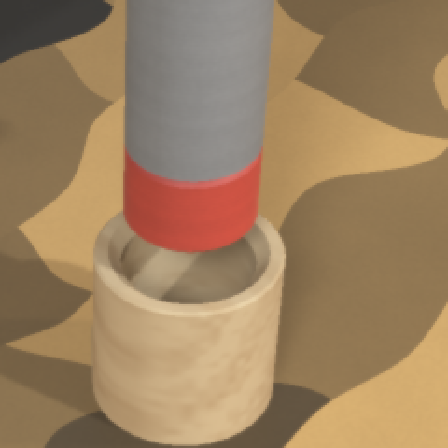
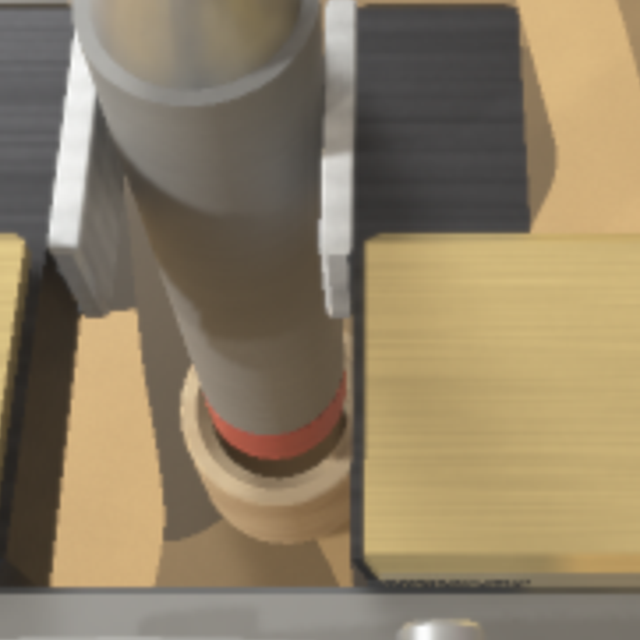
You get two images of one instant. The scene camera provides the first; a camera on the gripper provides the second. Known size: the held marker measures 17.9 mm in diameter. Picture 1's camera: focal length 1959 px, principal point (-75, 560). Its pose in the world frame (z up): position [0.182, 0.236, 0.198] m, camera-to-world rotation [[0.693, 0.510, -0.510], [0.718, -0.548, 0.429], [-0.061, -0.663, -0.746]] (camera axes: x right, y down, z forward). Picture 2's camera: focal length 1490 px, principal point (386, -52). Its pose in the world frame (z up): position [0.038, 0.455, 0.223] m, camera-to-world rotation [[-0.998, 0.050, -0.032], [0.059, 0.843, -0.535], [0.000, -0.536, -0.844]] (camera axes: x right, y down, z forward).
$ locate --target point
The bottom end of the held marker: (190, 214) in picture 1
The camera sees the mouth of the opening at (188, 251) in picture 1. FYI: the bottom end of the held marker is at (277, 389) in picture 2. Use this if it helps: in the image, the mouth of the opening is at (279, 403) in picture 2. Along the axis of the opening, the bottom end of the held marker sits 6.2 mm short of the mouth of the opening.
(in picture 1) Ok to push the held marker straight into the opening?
Yes. It's lined up and straight, so push it straight in.
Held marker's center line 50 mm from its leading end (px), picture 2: (247, 246)
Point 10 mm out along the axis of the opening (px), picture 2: (274, 381)
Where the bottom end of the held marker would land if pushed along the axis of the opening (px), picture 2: (280, 402)
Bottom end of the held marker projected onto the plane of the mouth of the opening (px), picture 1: (188, 250)
